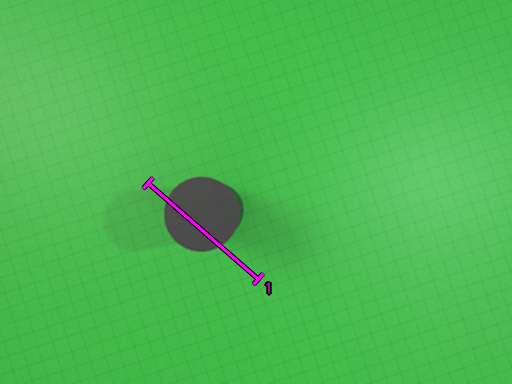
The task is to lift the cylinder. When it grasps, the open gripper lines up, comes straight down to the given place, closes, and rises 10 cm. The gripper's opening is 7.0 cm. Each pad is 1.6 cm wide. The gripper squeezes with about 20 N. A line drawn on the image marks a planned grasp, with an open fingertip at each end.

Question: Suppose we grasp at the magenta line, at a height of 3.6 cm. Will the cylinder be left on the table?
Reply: No
